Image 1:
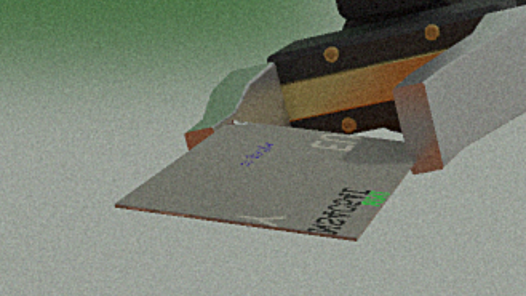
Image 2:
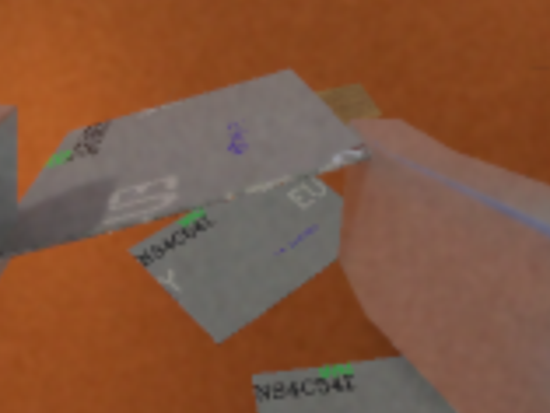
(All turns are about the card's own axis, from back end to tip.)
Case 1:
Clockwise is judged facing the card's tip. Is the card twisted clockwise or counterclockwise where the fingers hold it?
Clockwise

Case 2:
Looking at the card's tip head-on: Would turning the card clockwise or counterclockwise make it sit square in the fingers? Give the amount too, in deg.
Counterclockwise, 18°

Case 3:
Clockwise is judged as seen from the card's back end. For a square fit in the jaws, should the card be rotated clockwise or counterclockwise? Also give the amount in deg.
Clockwise, 18°
